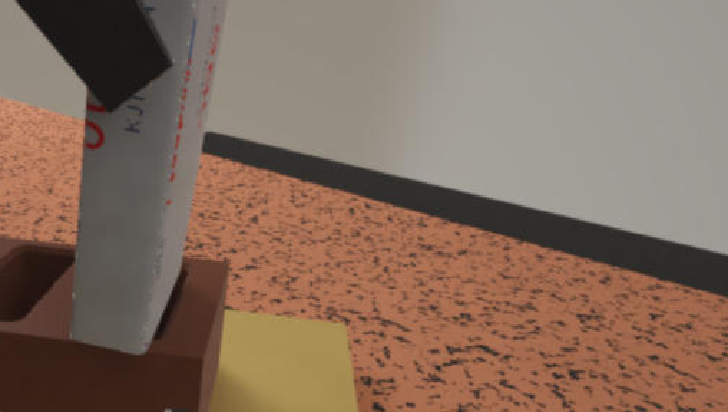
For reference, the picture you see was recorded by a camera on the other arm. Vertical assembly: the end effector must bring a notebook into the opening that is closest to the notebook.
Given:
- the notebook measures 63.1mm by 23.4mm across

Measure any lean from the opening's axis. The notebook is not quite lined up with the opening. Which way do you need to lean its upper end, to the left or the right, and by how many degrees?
To the left, 5°

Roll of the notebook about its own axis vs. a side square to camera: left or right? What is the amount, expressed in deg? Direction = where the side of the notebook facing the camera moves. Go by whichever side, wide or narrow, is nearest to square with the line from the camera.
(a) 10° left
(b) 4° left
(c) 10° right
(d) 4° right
a

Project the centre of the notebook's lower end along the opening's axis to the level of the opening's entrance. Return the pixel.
(130, 308)

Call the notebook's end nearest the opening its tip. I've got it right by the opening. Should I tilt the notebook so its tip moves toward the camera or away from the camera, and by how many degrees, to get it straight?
Tip toward the camera, 4°

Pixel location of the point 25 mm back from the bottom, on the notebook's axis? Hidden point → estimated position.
(140, 227)

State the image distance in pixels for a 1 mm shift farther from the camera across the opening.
1.2

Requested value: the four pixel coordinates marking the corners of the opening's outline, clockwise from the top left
(129, 257), (190, 264), (158, 339), (81, 328)

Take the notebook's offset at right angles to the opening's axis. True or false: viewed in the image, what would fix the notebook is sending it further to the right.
True

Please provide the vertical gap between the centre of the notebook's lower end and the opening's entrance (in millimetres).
3.8

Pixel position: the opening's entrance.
(142, 293)

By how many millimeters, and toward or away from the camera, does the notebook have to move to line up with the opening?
13.3 mm away from the camera.

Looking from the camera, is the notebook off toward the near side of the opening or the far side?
Near side

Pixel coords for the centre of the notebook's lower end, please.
(131, 298)

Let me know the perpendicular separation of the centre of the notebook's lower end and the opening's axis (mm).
13.8
